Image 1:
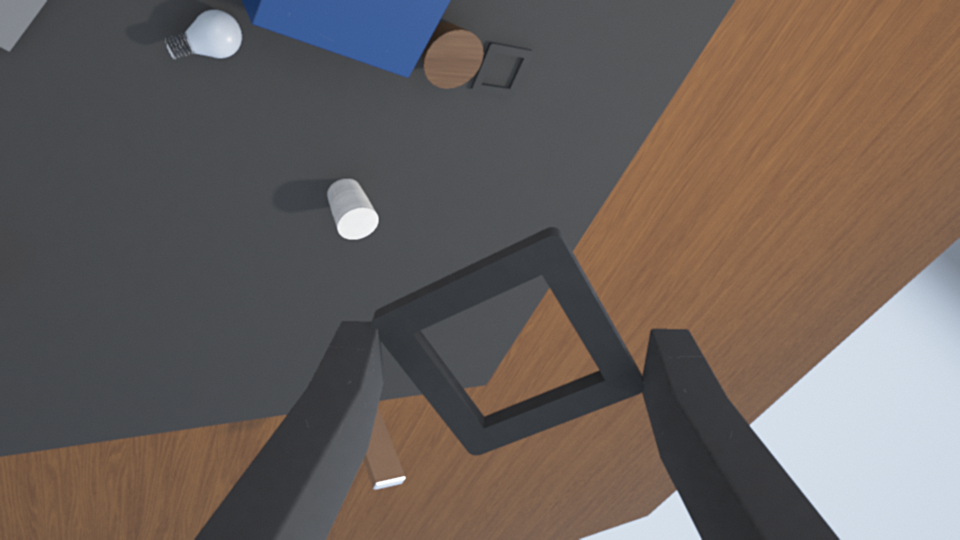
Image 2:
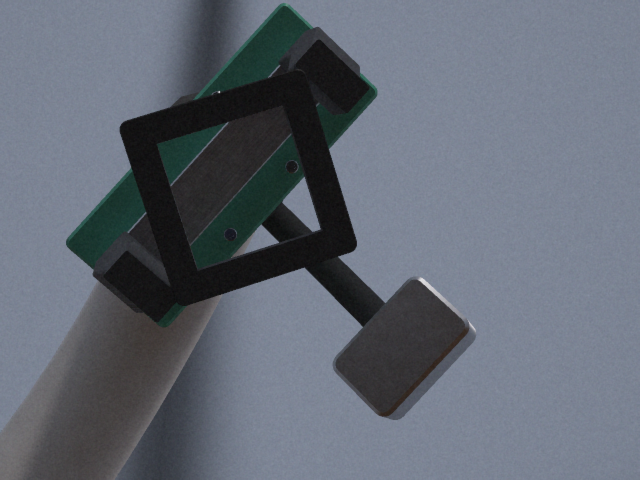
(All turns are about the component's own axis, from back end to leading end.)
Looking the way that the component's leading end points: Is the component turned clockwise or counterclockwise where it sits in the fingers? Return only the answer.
Counterclockwise
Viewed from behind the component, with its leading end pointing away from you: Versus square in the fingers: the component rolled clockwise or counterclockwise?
Counterclockwise
